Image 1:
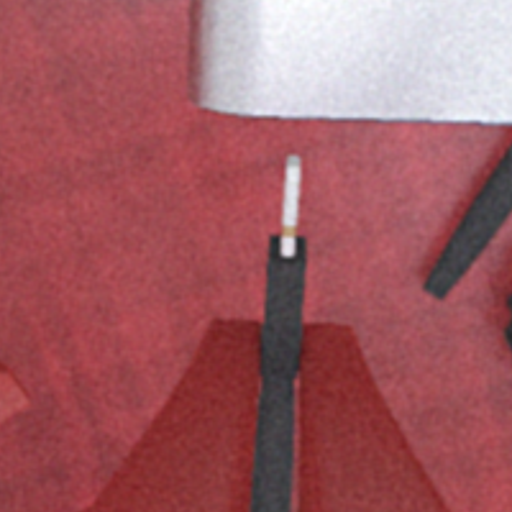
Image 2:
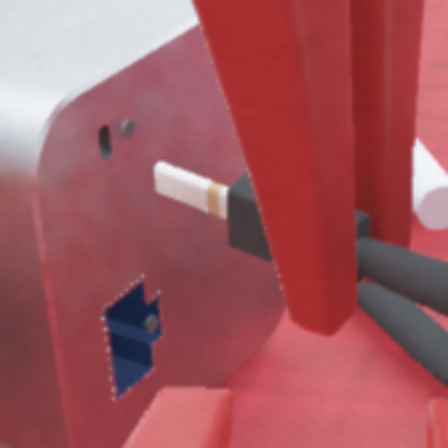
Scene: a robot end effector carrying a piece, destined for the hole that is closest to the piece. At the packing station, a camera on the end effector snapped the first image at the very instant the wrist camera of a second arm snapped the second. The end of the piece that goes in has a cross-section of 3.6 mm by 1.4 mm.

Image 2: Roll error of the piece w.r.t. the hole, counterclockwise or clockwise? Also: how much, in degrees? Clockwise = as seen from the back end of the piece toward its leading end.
5° counterclockwise
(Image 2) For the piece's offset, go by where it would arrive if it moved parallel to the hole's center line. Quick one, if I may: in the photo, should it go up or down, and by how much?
Up, 2.2 mm
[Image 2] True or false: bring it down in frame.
False
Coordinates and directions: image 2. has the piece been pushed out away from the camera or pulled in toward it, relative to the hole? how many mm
pushed out away from the camera, 1.5 mm
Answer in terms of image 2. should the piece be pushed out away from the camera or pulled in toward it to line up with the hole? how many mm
pulled in toward the camera, 1.5 mm
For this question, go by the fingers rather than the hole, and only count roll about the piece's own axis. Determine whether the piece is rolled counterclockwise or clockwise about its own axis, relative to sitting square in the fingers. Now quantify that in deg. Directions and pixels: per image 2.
0°
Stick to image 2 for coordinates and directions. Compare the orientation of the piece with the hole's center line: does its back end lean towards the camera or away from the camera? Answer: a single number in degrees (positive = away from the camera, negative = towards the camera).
3
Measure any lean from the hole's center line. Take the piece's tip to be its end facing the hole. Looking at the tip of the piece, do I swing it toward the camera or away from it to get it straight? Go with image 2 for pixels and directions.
Away
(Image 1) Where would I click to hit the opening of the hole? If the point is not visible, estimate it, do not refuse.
(297, 105)
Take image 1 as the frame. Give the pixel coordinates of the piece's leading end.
(293, 162)
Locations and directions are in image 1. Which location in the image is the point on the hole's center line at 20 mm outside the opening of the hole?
(289, 285)
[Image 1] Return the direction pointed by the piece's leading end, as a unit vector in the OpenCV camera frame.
[0.06, -0.94, -0.34]
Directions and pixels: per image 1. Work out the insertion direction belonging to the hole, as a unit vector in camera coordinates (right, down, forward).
[0.04, -0.97, -0.23]
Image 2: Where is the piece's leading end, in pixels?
(159, 177)
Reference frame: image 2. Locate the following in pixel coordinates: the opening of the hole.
(105, 142)
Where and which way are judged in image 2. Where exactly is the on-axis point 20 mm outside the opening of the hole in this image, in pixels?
(260, 181)
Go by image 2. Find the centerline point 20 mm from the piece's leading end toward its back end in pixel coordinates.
(318, 239)
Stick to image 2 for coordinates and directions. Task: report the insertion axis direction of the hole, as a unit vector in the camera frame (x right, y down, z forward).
[-0.85, -0.19, 0.49]
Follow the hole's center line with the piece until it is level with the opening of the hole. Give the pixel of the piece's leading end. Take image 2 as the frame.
(108, 164)
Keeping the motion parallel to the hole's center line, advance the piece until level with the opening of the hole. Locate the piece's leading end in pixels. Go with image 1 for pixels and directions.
(296, 100)
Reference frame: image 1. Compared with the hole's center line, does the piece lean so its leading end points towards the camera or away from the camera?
Towards
